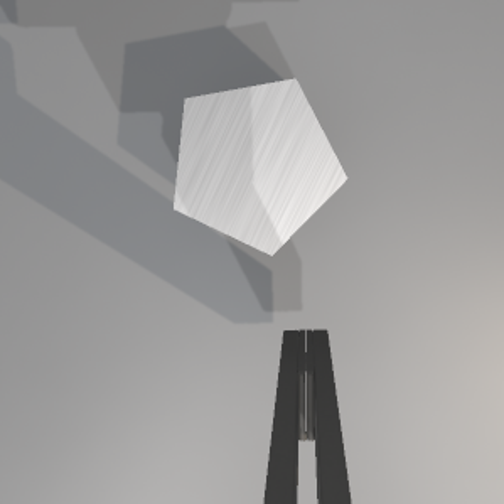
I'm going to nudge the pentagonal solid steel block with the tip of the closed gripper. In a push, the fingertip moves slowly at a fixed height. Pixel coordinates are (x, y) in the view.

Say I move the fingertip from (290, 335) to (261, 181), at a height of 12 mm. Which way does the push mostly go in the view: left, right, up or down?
up

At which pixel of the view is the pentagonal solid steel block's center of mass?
(259, 164)

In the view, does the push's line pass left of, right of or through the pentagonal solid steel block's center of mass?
Through it

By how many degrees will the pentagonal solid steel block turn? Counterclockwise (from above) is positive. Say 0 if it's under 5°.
0
